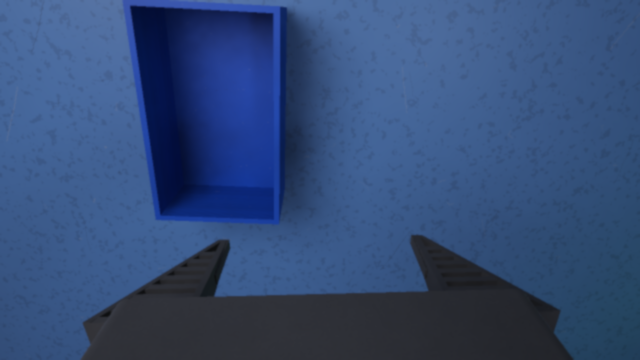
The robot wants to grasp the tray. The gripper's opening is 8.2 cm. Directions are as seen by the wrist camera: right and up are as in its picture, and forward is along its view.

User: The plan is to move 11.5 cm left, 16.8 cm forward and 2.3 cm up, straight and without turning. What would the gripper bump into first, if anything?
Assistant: The tray

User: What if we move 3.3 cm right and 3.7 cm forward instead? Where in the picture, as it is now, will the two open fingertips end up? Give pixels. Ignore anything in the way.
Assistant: [306, 232] and [454, 228]

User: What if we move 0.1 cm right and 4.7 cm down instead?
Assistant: [233, 347] and [413, 343]

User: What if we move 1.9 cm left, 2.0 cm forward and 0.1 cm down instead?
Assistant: [201, 238] and [363, 234]

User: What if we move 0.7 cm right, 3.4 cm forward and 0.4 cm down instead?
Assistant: [257, 240] and [407, 236]
